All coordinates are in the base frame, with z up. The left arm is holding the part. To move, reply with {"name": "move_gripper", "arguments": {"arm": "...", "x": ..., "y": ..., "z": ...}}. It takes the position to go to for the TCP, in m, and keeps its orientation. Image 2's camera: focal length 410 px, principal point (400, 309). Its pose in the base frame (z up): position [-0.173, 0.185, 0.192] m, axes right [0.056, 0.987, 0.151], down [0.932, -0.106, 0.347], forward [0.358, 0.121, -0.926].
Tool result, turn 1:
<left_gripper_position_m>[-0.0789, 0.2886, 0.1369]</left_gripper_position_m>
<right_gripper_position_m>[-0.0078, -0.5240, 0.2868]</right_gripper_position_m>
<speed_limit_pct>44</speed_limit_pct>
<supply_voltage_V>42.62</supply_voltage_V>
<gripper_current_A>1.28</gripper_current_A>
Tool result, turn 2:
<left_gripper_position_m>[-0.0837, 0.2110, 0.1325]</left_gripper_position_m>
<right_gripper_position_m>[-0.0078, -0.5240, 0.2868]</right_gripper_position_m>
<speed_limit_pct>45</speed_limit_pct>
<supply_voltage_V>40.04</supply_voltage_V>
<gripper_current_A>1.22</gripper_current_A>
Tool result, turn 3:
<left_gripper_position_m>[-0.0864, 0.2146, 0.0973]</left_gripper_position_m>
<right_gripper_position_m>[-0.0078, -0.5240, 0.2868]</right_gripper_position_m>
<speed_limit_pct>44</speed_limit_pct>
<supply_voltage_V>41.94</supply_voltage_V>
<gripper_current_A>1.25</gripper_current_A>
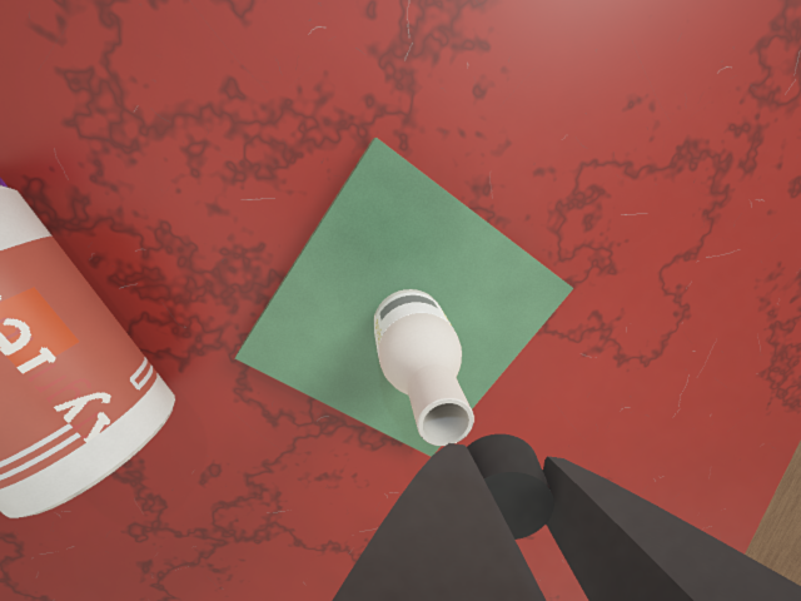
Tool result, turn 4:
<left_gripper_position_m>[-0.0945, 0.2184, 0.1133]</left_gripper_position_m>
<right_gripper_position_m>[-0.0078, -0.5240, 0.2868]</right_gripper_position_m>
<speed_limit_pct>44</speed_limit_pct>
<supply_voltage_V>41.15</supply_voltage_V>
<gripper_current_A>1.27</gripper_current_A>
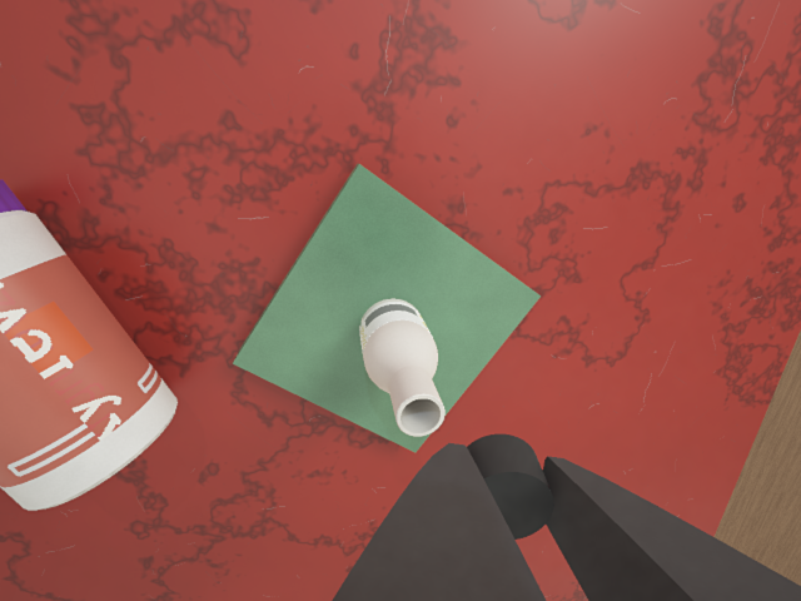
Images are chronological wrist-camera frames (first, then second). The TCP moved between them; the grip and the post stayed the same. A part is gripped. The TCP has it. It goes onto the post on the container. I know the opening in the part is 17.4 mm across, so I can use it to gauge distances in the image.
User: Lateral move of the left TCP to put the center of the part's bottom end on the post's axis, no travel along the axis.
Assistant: {"name": "move_gripper", "arguments": {"arm": "left", "x": -0.0961, "y": 0.2025, "z": 0.1133}}
